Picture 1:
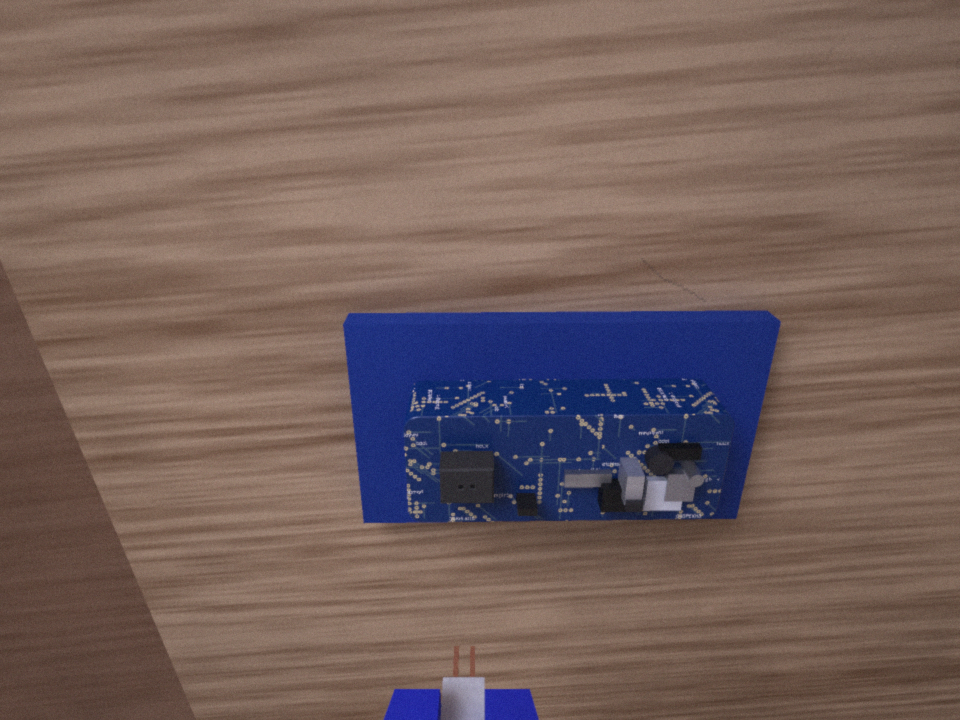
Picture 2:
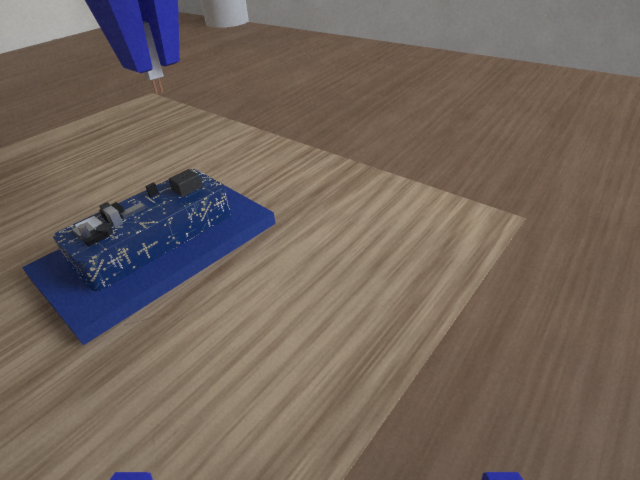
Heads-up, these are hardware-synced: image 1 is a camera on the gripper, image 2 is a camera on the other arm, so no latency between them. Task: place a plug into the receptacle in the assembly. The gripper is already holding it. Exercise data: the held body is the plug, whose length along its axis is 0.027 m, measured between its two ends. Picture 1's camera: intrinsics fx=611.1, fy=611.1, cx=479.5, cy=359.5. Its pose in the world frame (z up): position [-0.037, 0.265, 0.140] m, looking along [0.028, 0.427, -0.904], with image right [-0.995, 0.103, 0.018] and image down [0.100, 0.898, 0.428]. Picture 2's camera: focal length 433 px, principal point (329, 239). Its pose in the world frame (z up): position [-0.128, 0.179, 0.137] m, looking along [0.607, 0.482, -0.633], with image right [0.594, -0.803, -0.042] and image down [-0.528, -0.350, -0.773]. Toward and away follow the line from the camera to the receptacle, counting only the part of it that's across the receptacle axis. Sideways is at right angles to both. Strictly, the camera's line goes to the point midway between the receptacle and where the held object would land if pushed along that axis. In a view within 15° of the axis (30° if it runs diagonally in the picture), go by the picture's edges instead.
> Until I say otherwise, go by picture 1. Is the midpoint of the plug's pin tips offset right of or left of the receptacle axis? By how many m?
0.0003 m left

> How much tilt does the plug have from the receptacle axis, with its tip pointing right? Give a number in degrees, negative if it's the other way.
+1.0

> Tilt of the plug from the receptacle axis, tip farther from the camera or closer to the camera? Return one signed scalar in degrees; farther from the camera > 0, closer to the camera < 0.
-2.3

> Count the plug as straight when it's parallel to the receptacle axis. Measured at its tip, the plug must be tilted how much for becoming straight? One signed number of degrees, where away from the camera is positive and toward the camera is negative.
+2.3°

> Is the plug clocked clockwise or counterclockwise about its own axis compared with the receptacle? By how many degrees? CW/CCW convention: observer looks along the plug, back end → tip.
0.0 deg
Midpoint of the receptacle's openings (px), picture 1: (467, 487)
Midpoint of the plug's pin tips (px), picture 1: (464, 647)
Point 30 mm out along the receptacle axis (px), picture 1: (466, 594)
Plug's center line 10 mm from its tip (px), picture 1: (463, 708)
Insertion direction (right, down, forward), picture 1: [-0.02, -0.43, 0.90]
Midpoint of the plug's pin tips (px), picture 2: (159, 92)
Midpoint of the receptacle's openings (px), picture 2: (183, 176)
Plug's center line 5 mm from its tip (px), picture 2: (155, 80)
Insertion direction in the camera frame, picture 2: [0.04, 0.77, 0.63]
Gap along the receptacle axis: 0.0404 m
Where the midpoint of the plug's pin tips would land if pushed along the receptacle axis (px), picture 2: (183, 175)
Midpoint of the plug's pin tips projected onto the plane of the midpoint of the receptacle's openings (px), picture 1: (465, 489)
